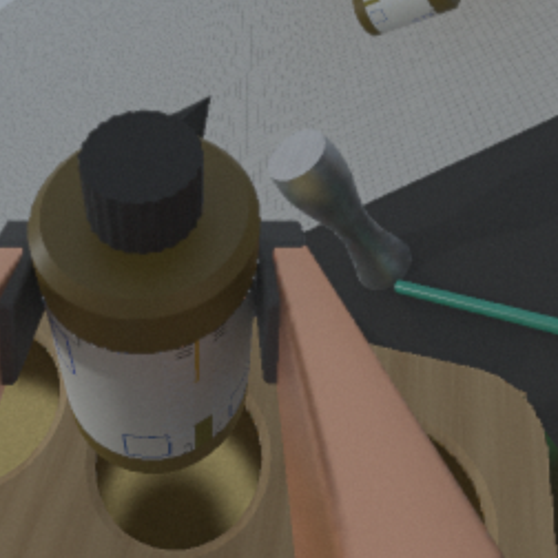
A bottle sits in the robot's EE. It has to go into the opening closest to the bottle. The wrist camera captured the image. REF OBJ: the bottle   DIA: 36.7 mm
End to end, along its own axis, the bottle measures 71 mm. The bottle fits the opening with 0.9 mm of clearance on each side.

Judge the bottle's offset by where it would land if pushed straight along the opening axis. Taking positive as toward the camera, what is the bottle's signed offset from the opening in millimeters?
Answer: -3.3 mm
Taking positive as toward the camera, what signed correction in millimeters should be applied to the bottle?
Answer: +3.3 mm
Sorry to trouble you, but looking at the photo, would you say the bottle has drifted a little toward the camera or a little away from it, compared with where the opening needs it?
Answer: away
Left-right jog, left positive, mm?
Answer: -3.2 mm
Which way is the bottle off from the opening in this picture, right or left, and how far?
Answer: Left, 3.2 mm
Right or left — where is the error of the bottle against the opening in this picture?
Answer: Left
